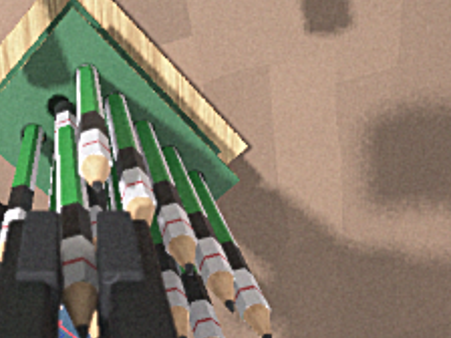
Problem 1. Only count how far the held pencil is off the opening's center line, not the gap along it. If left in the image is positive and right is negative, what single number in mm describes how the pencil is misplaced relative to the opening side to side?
-2.2 mm

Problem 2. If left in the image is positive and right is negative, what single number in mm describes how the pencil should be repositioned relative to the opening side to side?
+2.2 mm

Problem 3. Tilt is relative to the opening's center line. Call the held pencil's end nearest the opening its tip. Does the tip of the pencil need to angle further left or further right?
Further right

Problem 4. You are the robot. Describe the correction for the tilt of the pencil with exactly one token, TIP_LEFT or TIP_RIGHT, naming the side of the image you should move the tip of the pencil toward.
TIP_RIGHT

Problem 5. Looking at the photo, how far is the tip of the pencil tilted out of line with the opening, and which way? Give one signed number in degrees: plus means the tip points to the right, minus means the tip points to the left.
-2.0°
